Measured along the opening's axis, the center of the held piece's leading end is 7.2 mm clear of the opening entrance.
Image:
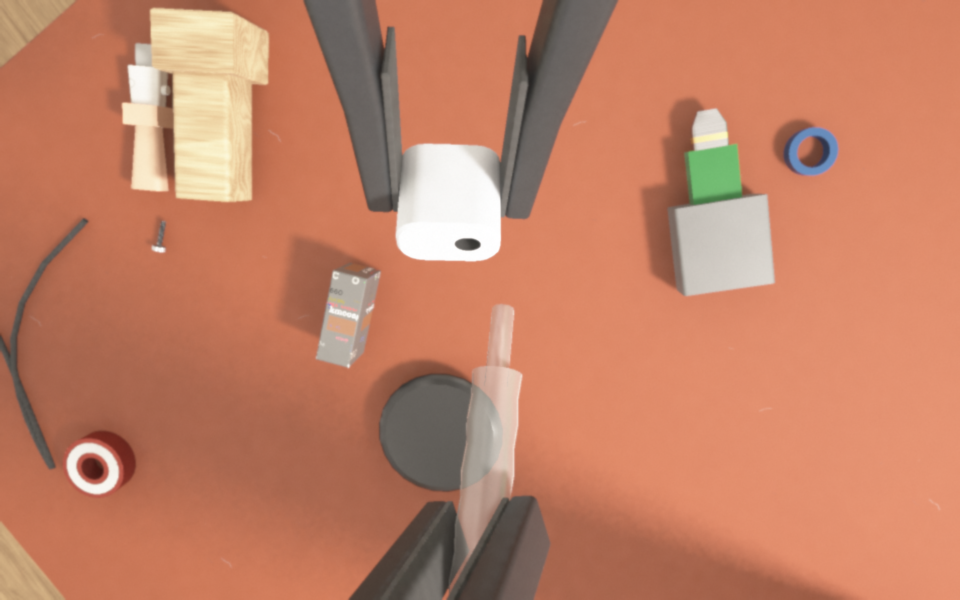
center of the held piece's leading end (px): (503, 308)
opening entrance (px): (467, 244)
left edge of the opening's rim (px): (454, 244)
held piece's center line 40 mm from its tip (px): (486, 480)
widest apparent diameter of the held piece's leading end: 20 px
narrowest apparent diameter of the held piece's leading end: 7 px
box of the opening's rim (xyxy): [454, 237, 481, 251]
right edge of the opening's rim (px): (481, 244)
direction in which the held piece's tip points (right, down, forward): [0.10, -0.92, 0.38]
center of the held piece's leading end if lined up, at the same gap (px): (467, 273)
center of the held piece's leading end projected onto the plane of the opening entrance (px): (503, 281)
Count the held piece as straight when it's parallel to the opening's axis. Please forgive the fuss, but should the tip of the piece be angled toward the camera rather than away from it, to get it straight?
No
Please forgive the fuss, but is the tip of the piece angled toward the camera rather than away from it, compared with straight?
Yes
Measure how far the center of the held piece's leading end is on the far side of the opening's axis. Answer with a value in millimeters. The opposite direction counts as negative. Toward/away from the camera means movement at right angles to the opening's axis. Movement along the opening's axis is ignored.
17.2
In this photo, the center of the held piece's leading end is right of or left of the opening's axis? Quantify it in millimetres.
right, 8.2 mm
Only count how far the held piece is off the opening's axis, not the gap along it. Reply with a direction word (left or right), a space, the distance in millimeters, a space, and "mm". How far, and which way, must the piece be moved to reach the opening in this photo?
left 8.2 mm
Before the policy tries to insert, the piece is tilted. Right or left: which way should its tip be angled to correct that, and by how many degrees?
Left, 5 degrees
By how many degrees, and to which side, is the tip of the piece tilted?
5° to the right
